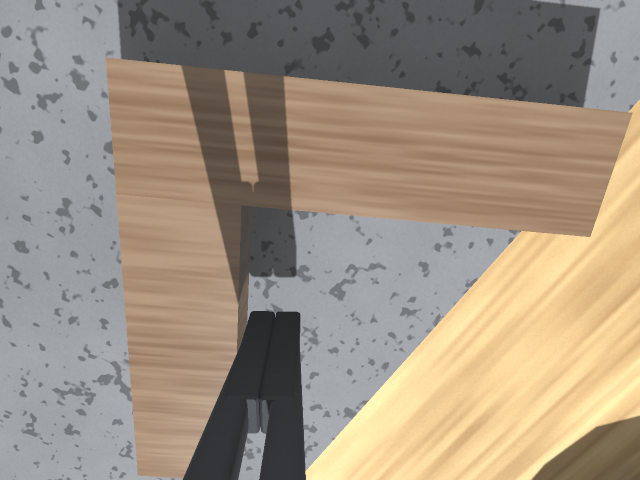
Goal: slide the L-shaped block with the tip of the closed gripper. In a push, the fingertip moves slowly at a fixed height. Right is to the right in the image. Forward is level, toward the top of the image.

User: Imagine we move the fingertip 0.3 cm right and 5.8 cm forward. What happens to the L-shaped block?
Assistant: It slides along with almost no turn.

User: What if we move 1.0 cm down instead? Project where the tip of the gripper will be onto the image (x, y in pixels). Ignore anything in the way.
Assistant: (279, 307)

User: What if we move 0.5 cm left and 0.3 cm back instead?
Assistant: (258, 333)
